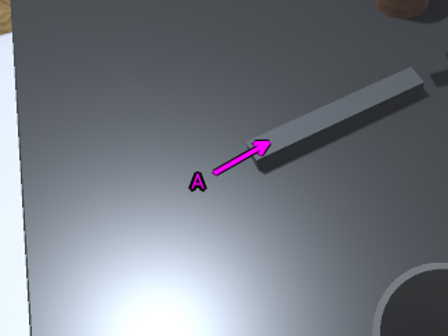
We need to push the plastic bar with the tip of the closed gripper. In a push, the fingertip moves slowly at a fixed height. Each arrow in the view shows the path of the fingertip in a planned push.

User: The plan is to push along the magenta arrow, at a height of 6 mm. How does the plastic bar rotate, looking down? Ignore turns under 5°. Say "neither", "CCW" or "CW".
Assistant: neither
